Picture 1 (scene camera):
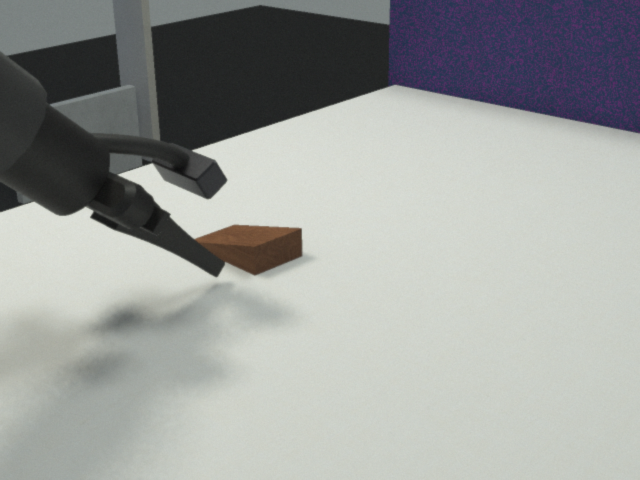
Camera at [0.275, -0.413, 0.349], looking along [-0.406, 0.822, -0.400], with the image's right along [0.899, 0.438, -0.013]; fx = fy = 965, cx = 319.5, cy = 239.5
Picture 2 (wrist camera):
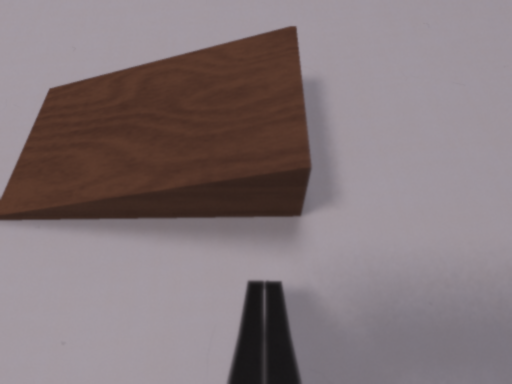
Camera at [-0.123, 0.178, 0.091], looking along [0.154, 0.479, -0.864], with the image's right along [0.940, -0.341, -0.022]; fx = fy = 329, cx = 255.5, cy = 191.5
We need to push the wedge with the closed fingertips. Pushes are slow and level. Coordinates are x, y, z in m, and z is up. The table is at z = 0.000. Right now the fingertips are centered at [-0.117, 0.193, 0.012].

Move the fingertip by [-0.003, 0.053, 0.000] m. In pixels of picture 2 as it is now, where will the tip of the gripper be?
[195, 140]

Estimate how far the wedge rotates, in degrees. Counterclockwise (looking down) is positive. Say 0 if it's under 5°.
0

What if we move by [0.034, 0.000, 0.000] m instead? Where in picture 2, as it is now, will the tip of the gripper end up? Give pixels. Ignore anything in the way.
[394, 254]

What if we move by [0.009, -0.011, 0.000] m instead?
[321, 335]
